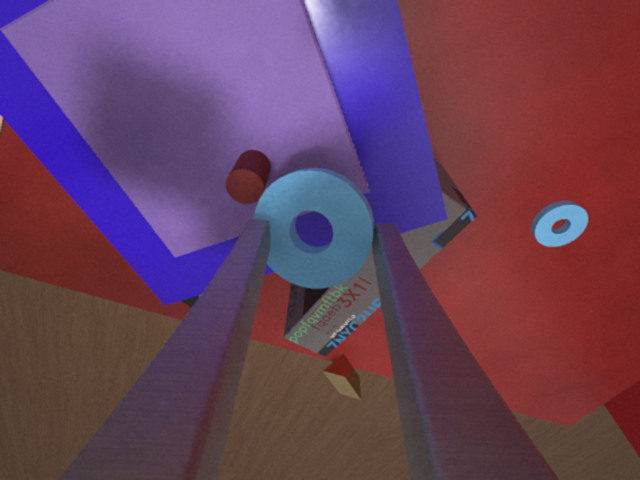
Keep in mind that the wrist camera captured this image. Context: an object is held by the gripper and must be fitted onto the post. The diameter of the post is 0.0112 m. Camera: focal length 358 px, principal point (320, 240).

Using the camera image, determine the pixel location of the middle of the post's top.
(244, 187)
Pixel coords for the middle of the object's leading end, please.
(315, 226)
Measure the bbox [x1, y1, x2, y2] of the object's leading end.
[260, 168, 374, 279]
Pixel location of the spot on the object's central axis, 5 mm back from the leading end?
(311, 231)
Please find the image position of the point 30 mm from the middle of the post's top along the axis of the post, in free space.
(218, 246)
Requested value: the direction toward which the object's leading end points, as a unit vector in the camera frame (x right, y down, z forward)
[0.21, -0.31, 0.93]
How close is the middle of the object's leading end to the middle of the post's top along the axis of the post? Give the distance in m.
0.0070 m
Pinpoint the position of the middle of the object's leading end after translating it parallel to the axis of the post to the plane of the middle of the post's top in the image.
(316, 214)
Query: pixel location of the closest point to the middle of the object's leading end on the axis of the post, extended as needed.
(239, 198)
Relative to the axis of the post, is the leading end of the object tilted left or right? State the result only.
right
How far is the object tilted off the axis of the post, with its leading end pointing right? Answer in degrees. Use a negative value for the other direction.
14.8
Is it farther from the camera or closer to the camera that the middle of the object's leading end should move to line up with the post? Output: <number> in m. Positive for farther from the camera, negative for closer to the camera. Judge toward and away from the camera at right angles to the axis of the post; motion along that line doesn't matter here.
-0.0032
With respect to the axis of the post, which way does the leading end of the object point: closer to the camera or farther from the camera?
farther
